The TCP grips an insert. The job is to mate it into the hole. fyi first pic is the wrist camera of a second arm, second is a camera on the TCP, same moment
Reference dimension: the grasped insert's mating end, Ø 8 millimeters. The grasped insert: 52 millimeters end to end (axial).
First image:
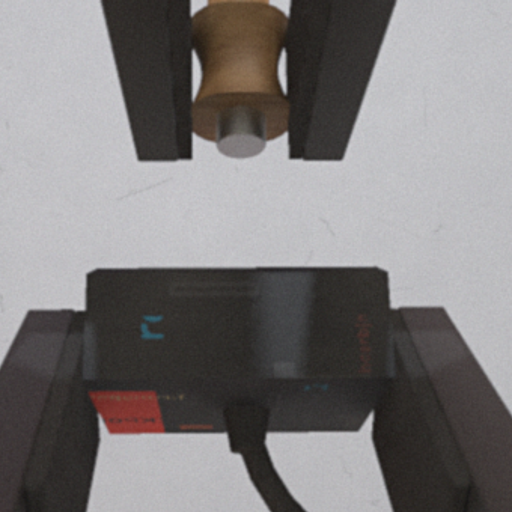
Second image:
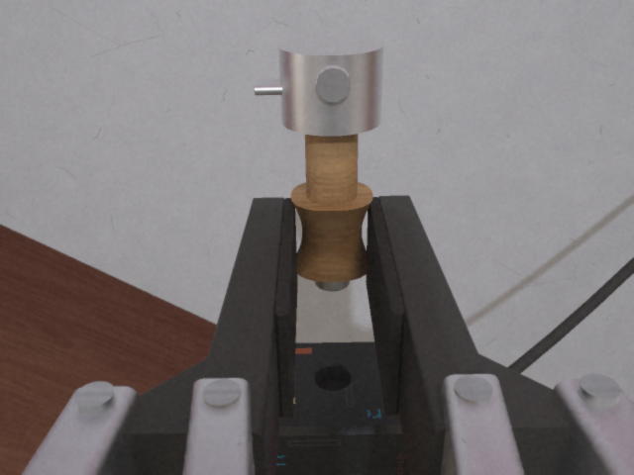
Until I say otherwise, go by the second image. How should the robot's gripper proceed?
It's lined up and straight, so slide it straight in.
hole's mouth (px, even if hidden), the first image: [244, 308]
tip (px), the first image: [241, 146]
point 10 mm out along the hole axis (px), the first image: [243, 247]
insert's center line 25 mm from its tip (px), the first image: [238, 13]
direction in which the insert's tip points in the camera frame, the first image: [0.01, 0.96, -0.29]
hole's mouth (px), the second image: [332, 376]
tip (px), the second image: [332, 282]
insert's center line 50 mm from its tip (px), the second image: [331, 53]
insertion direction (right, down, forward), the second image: [0.01, 0.88, 0.47]
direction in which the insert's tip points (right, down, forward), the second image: [0.02, 0.88, 0.47]
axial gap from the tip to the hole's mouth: 27 mm
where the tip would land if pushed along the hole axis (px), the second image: [332, 377]
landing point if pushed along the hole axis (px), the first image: [244, 307]
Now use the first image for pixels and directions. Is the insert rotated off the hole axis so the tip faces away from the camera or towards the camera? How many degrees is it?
0°
